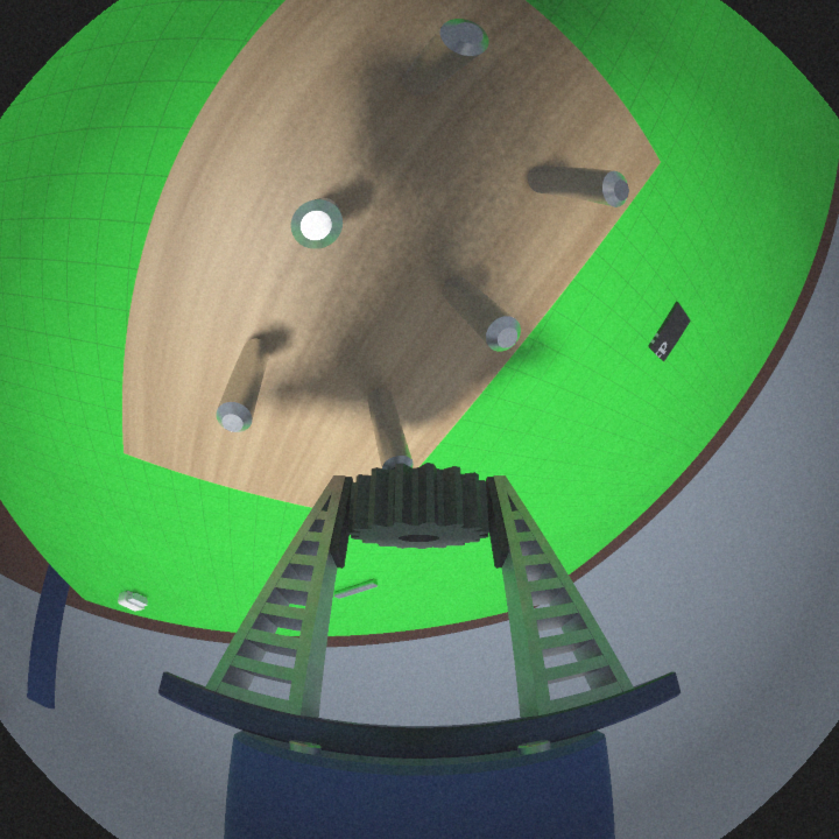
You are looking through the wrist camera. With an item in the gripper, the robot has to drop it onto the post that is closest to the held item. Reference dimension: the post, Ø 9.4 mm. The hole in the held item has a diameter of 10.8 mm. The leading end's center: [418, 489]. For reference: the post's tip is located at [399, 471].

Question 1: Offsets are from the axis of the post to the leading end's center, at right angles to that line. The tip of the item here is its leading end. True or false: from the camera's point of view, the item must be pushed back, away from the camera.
False
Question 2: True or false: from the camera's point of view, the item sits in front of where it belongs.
False
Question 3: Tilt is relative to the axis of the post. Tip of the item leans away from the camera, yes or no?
No
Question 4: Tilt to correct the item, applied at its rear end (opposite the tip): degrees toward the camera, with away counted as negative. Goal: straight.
16°
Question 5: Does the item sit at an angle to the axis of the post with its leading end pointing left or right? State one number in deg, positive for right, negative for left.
16
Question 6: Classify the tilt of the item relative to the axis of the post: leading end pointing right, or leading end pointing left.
Right
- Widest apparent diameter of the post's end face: 18 px
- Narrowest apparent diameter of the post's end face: 12 px
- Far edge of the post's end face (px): [400, 477]
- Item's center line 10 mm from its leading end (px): [418, 524]
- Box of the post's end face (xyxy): [390, 465, 408, 477]
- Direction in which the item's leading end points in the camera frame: [0.00, -0.85, 0.53]
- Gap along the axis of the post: 0.7 cm
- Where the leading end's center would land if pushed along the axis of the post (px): [413, 470]
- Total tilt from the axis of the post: 22 degrees
